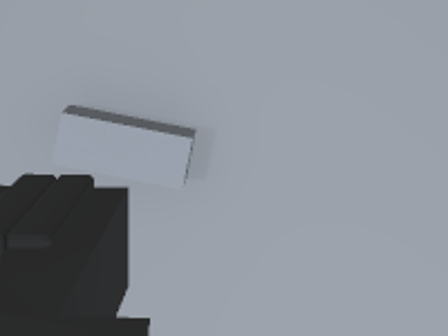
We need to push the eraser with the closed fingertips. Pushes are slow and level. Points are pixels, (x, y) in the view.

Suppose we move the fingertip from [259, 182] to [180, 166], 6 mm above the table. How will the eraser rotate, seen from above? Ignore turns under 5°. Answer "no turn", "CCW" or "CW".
no turn
